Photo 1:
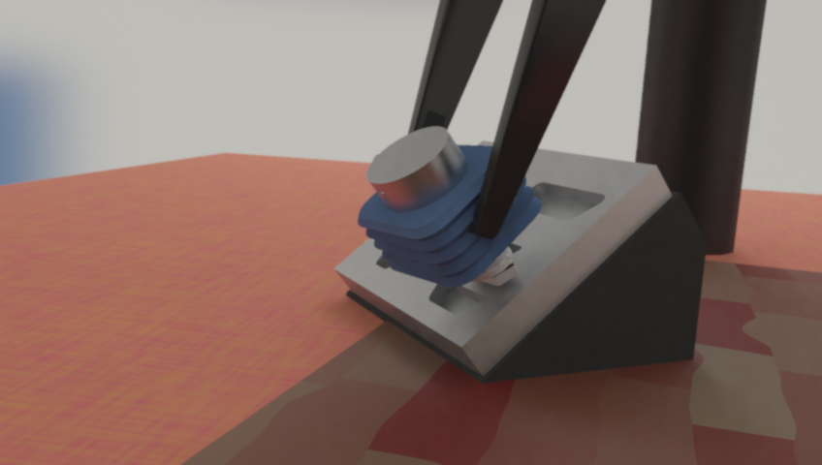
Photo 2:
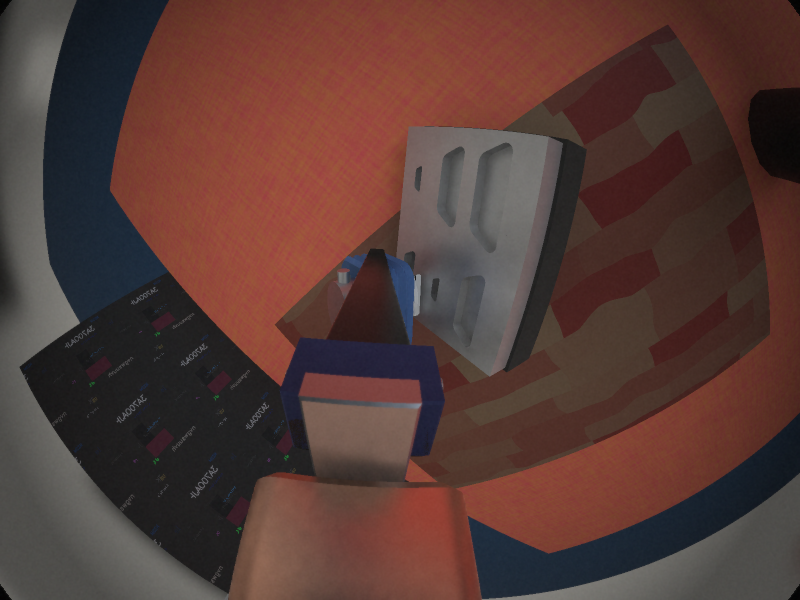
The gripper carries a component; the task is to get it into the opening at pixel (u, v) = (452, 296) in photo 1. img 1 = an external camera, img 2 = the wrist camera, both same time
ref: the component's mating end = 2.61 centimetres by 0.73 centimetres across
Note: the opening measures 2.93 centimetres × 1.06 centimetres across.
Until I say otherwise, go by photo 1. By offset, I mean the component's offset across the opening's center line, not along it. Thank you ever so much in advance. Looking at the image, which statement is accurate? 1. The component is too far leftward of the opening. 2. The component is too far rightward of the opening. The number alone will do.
2

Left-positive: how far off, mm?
-14.4 mm

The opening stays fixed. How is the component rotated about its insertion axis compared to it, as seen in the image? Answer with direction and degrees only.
counterclockwise 6 degrees

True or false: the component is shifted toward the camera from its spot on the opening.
True

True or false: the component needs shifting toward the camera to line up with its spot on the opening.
False

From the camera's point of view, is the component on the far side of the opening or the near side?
The near side
